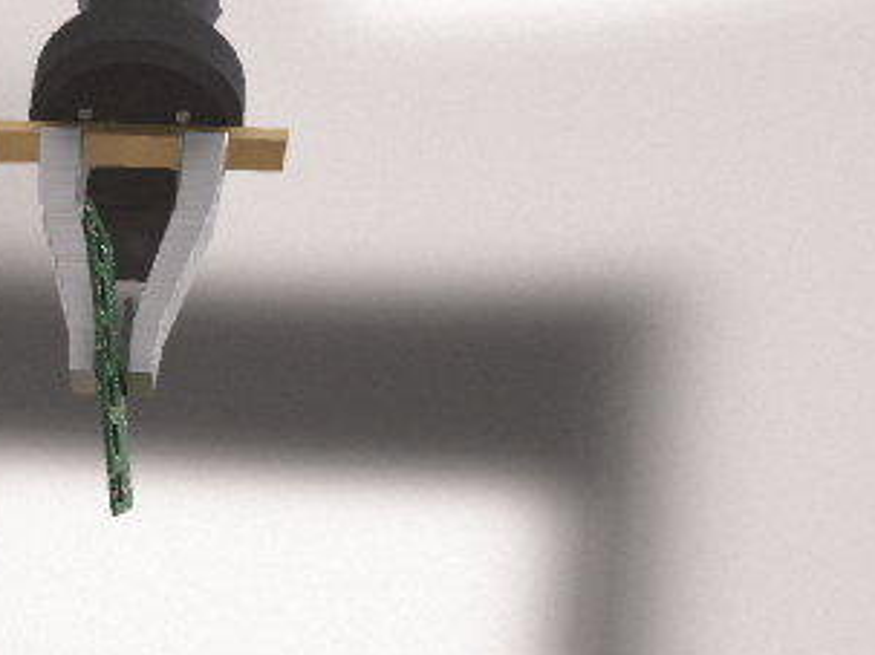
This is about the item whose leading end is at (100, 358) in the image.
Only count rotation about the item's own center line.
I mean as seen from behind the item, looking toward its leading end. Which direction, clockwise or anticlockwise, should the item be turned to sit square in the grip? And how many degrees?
Anticlockwise, 8°

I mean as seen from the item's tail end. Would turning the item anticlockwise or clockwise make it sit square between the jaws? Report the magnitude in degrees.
Anticlockwise, 8°

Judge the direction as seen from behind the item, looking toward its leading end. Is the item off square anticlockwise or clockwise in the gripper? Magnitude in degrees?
Clockwise, 8°
